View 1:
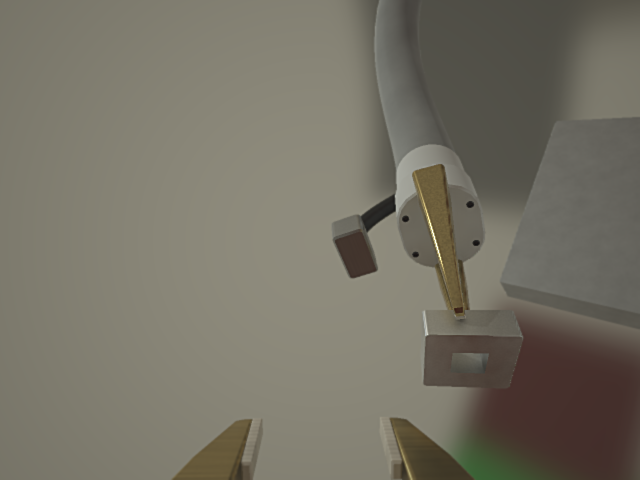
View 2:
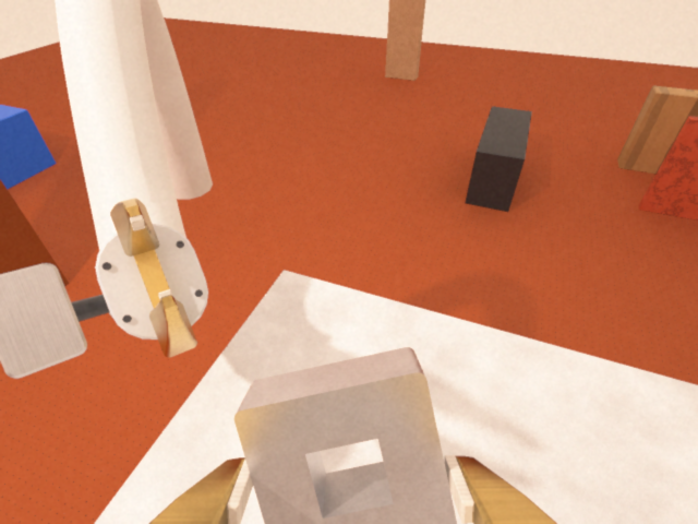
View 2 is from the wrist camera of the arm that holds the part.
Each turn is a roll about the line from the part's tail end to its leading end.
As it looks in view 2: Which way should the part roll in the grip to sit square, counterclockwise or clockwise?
Clockwise

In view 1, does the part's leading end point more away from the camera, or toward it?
Toward

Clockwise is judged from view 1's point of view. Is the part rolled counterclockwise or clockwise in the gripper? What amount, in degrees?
Clockwise, 12°

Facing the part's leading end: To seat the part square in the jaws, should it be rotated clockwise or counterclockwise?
Counterclockwise

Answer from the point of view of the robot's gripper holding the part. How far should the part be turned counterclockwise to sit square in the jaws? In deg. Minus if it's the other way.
-12
